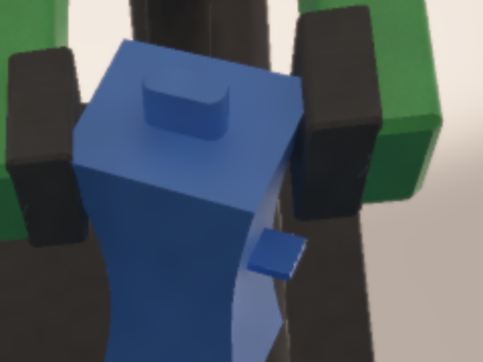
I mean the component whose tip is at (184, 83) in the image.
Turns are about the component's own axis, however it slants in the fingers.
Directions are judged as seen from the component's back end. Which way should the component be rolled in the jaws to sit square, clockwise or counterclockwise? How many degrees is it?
Clockwise, 25.2 degrees
